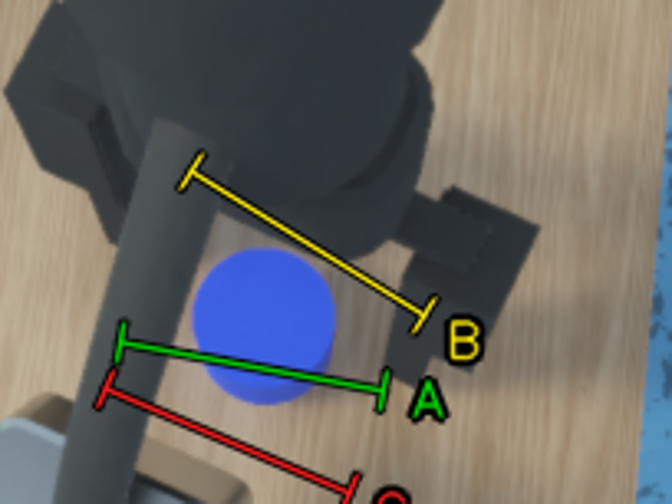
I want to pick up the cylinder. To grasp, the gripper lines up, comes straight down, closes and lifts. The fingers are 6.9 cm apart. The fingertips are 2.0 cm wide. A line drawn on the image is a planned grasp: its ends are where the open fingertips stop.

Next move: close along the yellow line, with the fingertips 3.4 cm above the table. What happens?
The fingers miss it, and close on air.
